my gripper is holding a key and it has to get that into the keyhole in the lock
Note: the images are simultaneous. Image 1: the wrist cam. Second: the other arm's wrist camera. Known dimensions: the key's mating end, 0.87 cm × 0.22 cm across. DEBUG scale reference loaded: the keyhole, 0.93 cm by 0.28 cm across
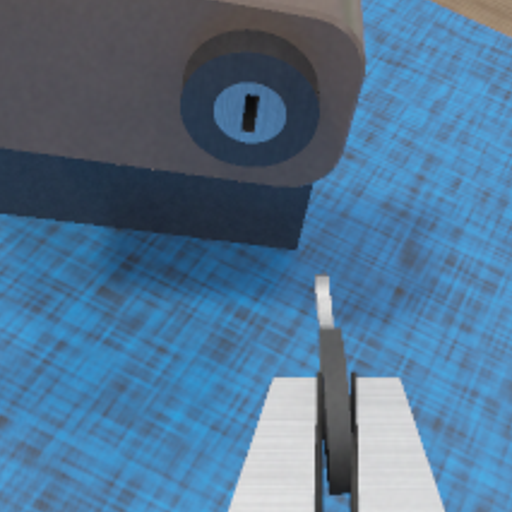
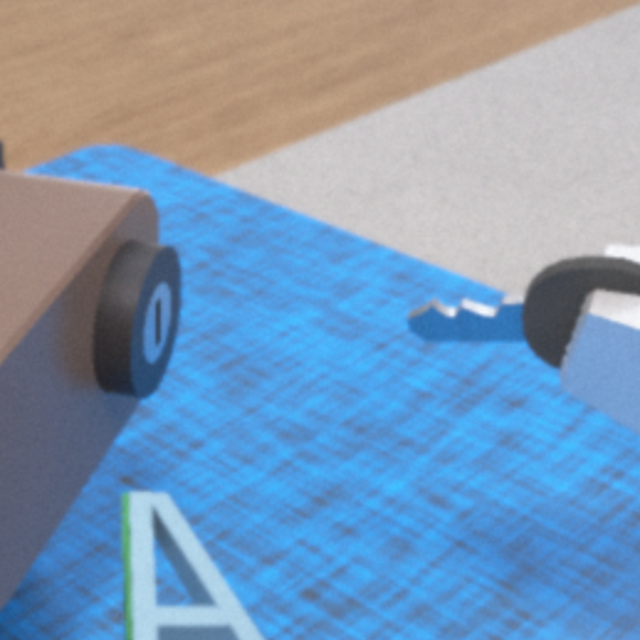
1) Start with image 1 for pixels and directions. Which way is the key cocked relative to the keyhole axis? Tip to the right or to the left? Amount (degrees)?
Left, 2°
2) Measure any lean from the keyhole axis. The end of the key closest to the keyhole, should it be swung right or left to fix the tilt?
It should be swung right.
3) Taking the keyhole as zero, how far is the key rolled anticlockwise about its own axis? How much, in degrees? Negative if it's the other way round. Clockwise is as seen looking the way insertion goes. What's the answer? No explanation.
12
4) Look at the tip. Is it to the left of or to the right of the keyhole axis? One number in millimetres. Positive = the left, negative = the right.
-14
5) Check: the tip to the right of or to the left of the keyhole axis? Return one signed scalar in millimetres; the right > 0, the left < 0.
14
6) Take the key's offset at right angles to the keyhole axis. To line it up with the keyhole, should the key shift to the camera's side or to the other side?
the camera's side
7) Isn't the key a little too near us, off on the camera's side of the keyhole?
No
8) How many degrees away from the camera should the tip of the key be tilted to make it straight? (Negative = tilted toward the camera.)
-11°
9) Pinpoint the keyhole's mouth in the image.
(250,113)
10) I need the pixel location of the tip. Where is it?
(321,279)
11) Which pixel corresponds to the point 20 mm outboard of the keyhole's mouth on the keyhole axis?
(247,182)
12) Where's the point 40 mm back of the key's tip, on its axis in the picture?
(339,456)
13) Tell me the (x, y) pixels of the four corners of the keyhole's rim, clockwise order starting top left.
(246,93), (260,95), (254,133), (240,131)
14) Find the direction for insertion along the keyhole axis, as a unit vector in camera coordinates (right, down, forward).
[-0.03, -0.83, 0.56]
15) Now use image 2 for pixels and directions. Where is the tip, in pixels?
(408,320)
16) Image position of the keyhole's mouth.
(157,323)
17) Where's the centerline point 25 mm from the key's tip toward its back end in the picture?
(555,317)
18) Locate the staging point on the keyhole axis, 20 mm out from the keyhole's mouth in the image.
(264,341)
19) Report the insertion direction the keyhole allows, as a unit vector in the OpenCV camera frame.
[-0.93, -0.20, 0.32]
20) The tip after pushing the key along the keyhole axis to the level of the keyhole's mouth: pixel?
(181,284)
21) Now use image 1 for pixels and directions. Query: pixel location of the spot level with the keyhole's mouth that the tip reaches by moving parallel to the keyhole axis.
(316,119)
